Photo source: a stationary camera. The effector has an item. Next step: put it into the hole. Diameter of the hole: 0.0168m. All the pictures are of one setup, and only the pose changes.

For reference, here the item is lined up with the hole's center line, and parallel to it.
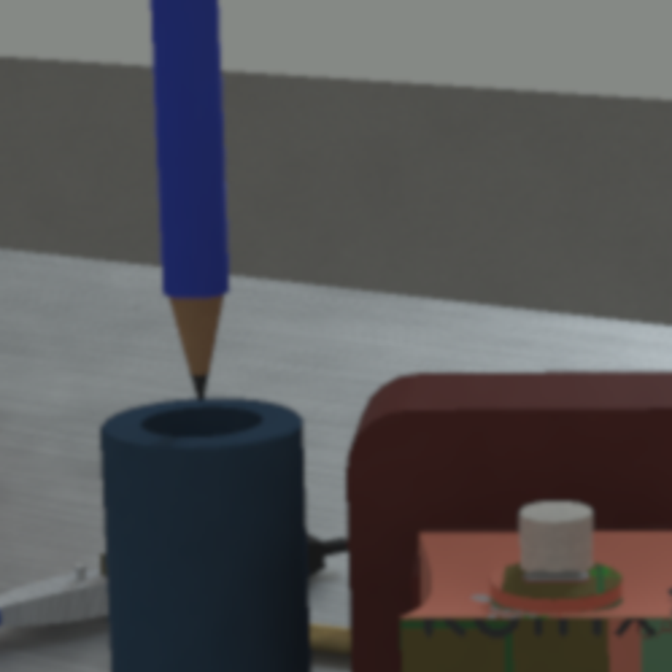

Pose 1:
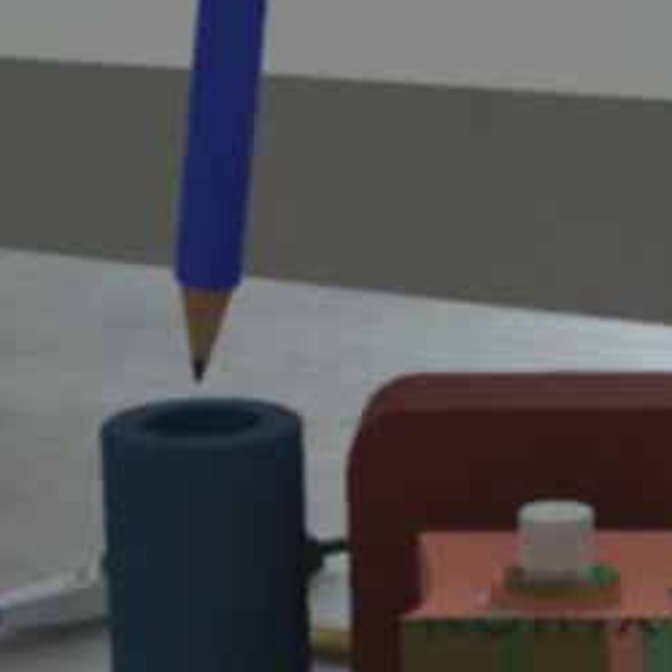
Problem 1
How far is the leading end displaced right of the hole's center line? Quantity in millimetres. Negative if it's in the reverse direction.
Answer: -0.3

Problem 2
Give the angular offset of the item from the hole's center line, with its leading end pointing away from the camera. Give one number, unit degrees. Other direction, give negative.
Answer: 9.4

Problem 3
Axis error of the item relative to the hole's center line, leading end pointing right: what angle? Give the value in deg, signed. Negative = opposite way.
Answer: -6.9

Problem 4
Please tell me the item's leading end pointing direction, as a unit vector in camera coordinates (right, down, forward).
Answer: [-0.10, 0.94, 0.34]

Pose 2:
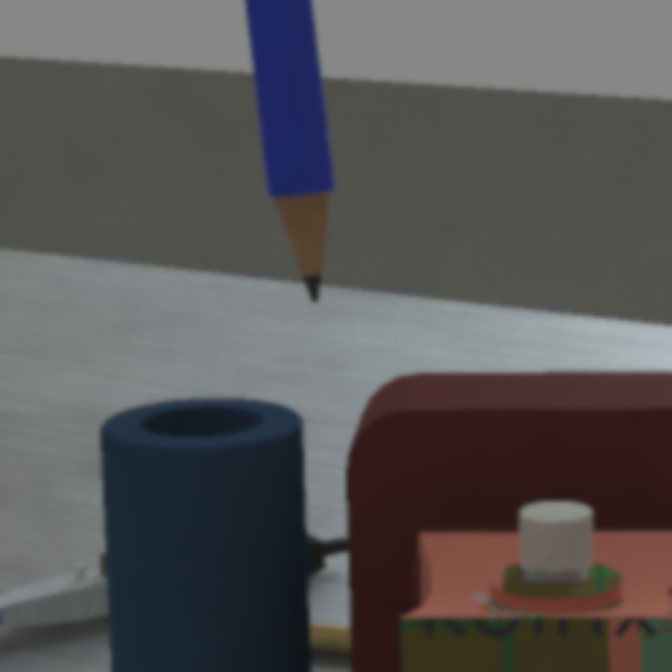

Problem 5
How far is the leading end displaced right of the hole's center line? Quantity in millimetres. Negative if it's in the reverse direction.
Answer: 16.0

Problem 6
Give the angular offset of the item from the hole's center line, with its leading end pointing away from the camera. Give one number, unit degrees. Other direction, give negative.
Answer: -6.2

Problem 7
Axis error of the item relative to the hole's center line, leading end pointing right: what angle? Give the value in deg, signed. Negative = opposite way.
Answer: 4.9

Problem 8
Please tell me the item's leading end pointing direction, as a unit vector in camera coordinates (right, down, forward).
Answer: [0.12, 0.99, 0.08]

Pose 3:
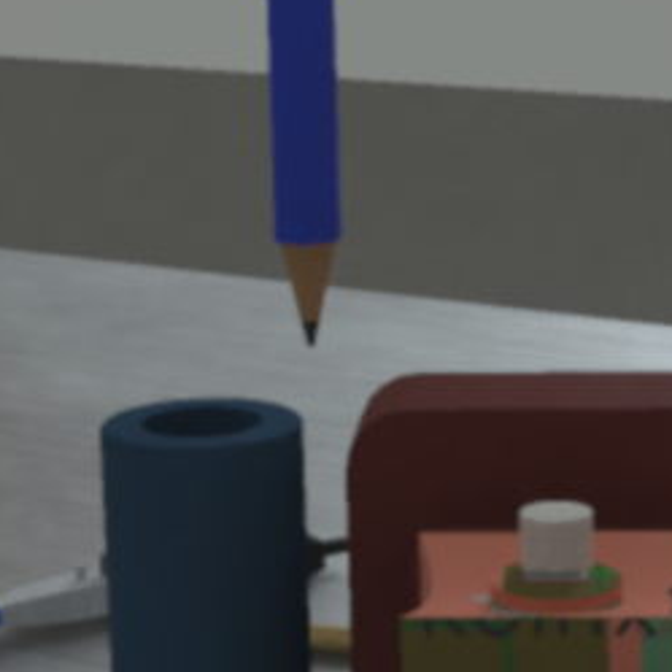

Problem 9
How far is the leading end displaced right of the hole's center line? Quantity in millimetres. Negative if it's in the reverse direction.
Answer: 15.3

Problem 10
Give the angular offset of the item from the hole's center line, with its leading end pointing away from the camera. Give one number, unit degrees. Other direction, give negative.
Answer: 0.0

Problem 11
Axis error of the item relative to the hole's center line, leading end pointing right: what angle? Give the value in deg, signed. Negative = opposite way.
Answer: -0.2

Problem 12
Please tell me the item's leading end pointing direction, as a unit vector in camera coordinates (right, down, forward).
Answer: [0.03, 0.98, 0.19]

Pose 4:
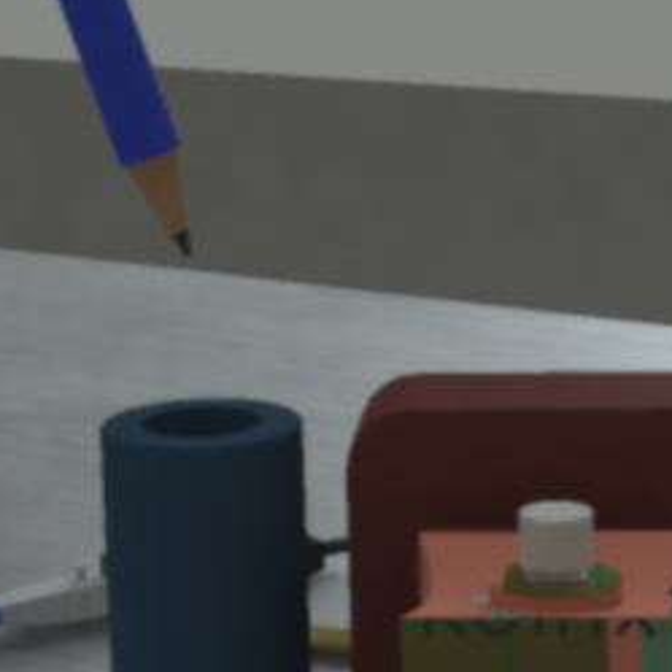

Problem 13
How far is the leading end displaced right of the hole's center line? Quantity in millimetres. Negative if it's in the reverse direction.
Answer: -0.9

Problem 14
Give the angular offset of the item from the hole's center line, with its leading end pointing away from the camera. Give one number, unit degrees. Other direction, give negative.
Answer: -4.4

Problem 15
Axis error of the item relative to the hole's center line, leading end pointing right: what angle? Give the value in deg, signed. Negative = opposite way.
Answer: 17.9

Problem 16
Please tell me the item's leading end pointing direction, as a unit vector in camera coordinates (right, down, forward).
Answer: [0.34, 0.93, 0.13]

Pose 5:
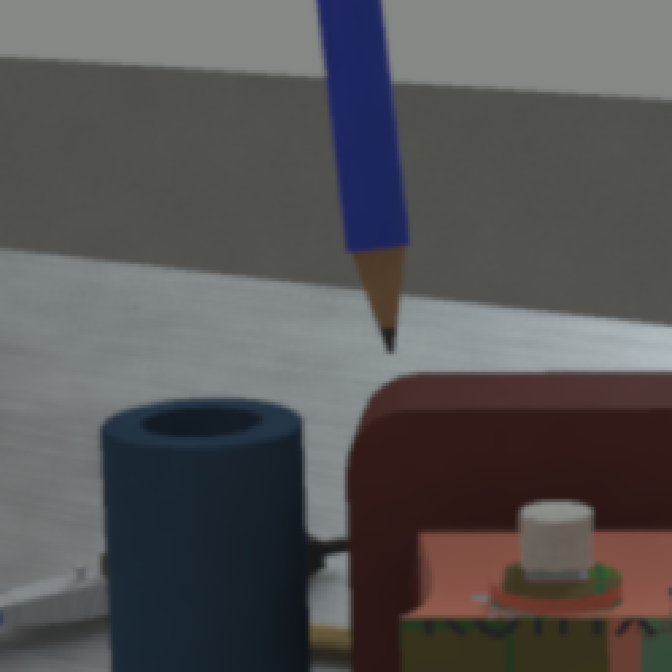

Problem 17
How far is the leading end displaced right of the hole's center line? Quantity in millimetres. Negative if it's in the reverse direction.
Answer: 26.5

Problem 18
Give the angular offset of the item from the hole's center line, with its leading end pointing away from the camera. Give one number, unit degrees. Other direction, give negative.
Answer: -7.6

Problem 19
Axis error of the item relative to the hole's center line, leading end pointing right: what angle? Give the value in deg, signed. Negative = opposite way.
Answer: 4.9

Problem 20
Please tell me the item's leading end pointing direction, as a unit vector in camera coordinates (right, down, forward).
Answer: [0.12, 0.99, 0.06]

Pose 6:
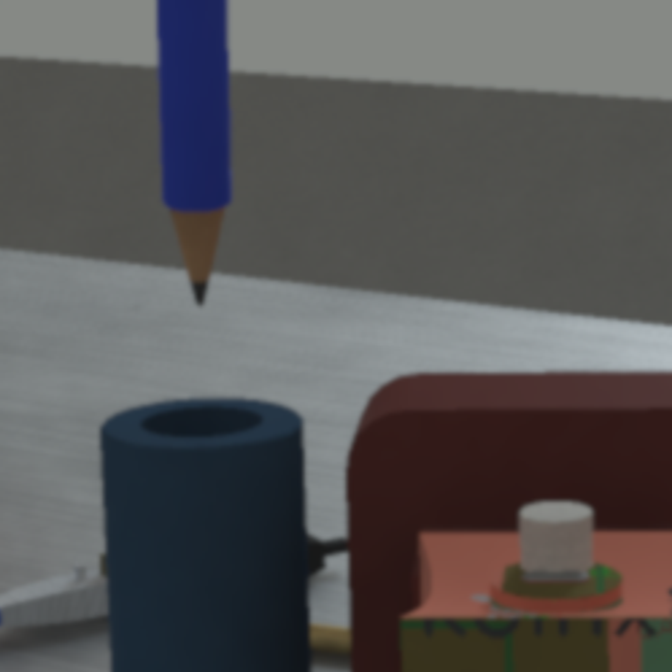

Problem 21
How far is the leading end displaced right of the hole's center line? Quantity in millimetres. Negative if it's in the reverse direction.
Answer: 0.4

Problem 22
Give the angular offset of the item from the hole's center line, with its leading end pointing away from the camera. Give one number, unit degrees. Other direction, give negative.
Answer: 11.3

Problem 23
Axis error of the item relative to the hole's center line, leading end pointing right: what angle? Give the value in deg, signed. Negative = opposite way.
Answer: -0.7

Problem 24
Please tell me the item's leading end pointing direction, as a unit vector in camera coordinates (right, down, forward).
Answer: [0.00, 0.93, 0.38]

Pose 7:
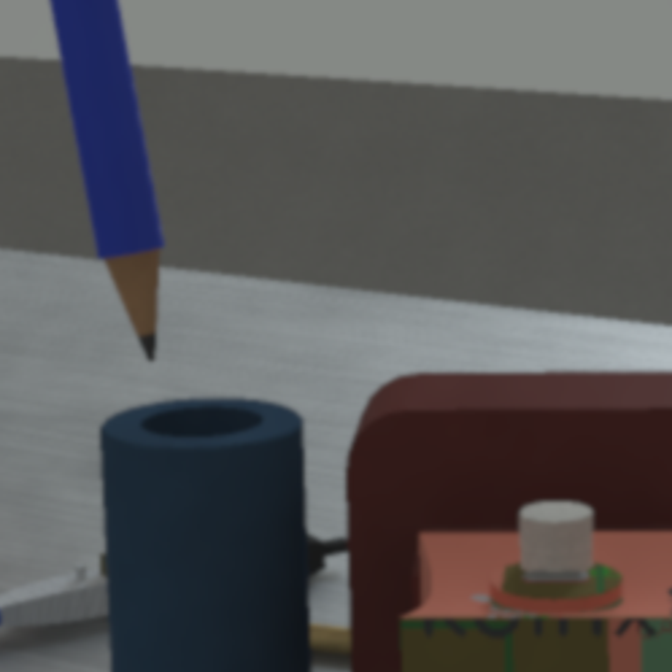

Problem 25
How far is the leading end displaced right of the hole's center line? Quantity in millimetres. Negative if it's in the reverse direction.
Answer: -6.4

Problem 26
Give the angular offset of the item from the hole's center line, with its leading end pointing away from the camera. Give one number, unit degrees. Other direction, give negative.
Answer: -8.2

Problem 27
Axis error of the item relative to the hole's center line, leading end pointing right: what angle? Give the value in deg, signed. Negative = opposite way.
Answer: 8.2

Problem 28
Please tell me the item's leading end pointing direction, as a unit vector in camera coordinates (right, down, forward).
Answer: [0.18, 0.98, 0.05]
